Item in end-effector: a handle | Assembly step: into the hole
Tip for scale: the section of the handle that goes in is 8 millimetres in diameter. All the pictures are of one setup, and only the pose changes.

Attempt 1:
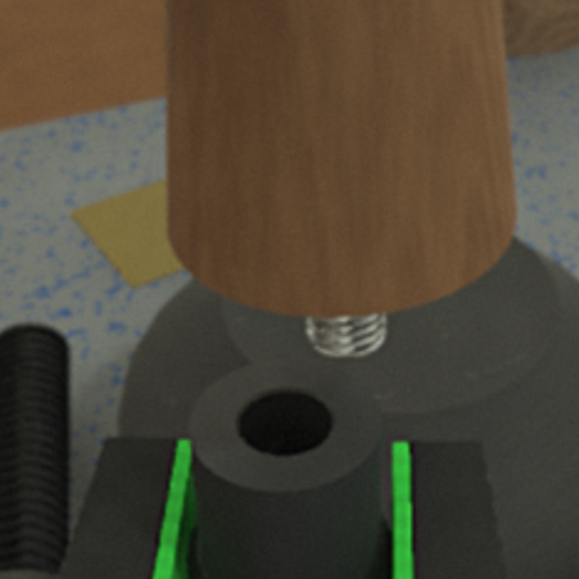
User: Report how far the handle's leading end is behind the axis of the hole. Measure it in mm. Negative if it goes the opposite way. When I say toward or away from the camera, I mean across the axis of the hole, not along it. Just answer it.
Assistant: 7

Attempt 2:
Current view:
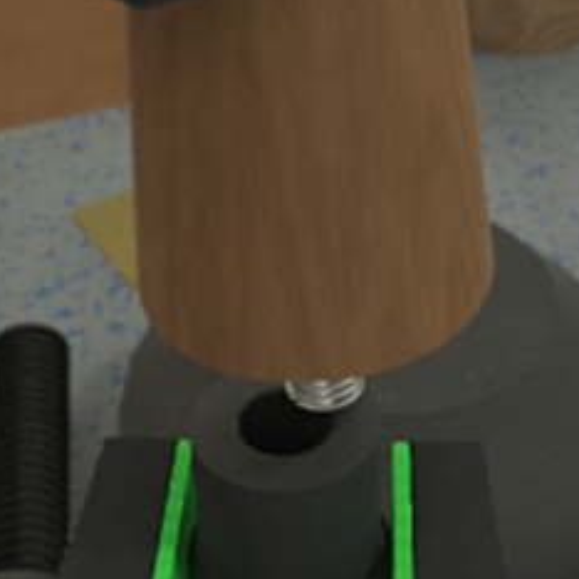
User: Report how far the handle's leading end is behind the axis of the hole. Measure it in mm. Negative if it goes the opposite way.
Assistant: 4

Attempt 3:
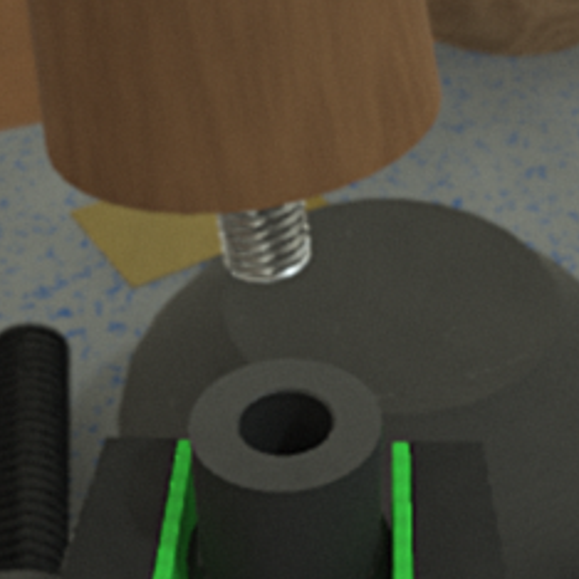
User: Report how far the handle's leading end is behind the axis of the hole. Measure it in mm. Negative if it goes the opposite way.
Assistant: 1

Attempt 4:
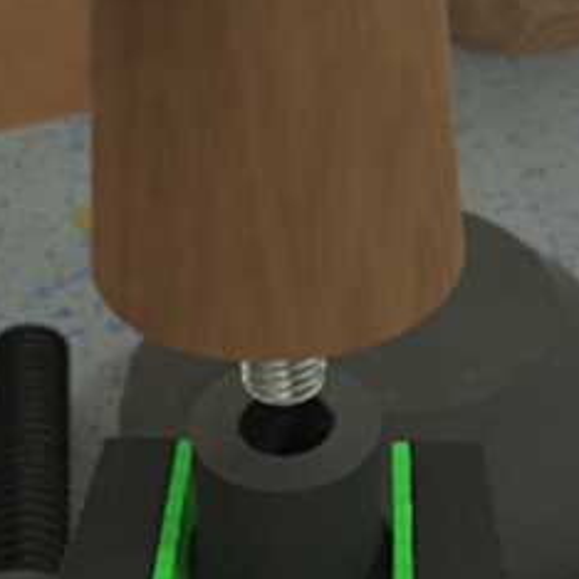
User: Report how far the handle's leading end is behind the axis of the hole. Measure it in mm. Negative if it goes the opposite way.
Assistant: 0

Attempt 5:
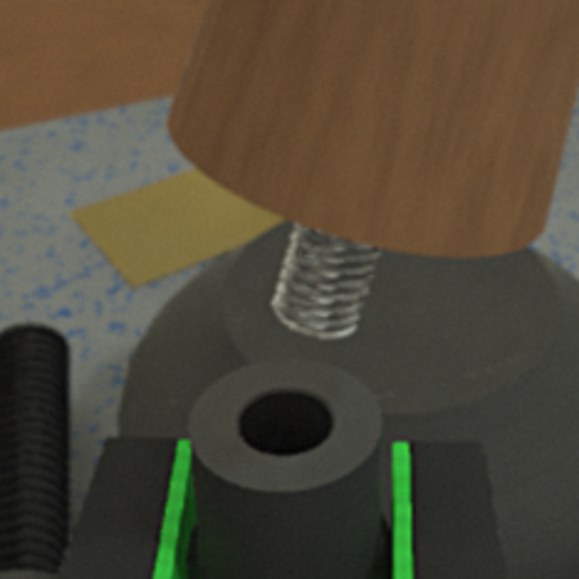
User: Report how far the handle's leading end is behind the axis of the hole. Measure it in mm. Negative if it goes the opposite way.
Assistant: -3

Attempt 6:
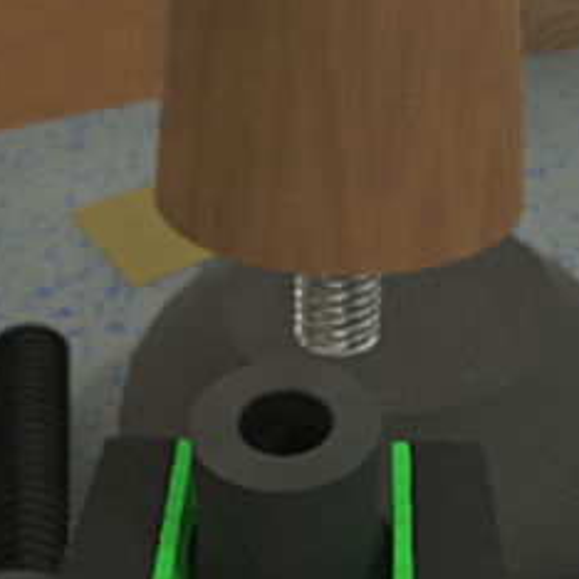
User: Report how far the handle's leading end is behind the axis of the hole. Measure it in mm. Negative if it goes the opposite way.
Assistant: 1

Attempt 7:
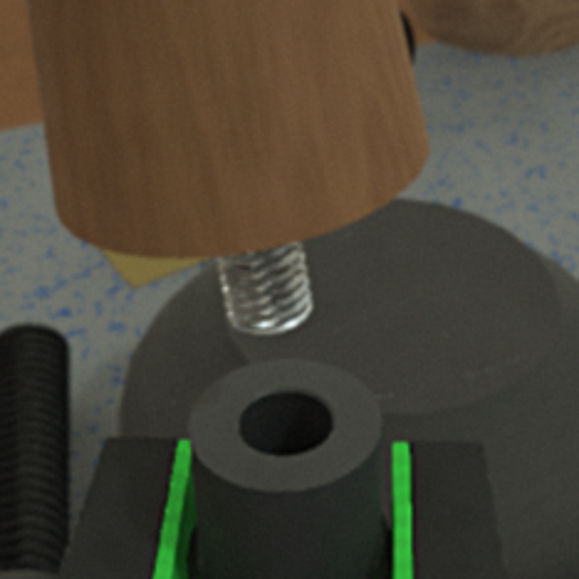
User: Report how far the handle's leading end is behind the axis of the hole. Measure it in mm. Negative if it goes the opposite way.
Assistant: 1

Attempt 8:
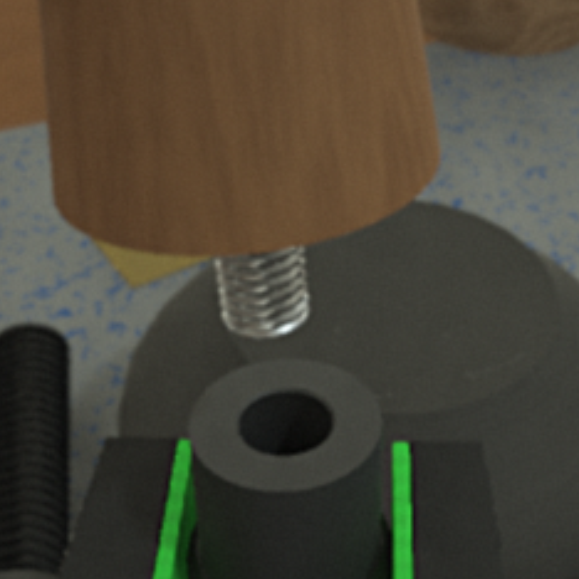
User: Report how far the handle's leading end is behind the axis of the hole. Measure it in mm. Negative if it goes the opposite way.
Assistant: -1
